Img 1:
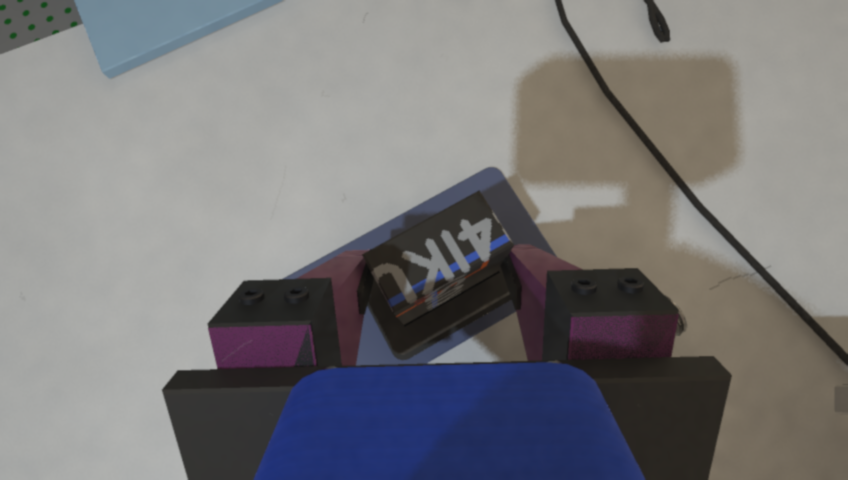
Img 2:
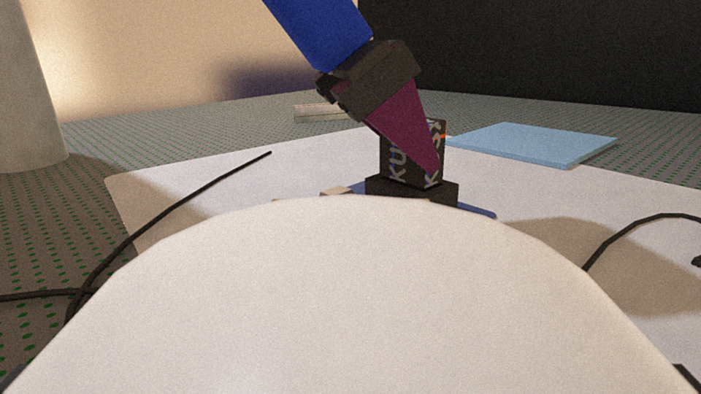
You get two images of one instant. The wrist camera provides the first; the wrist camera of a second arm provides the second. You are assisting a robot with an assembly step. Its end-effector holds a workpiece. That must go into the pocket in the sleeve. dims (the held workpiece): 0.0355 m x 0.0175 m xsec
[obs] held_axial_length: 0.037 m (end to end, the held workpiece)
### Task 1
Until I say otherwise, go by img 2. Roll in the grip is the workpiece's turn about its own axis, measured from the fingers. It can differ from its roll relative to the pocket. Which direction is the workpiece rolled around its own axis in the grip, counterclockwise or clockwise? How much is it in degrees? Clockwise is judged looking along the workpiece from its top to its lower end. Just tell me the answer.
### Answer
28° counterclockwise
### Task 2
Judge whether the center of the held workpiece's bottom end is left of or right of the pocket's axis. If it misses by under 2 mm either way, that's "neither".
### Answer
neither
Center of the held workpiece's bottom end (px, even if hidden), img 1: (438, 275)
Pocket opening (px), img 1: (438, 275)
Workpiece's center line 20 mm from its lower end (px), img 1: (438, 262)
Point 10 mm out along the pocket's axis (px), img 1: (438, 269)
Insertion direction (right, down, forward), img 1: [0.04, 0.25, 0.97]
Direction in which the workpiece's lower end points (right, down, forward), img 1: [0.03, 0.25, 0.97]
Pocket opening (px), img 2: (410, 181)
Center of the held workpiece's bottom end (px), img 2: (410, 178)
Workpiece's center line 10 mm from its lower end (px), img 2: (410, 162)
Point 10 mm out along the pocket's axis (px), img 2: (410, 165)
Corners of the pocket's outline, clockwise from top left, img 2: (378, 178), (397, 171), (444, 184), (424, 192)
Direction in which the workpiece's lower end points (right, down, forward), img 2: [0.03, 0.92, 0.38]
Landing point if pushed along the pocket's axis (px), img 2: (409, 180)
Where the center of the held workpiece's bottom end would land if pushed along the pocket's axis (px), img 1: (438, 276)
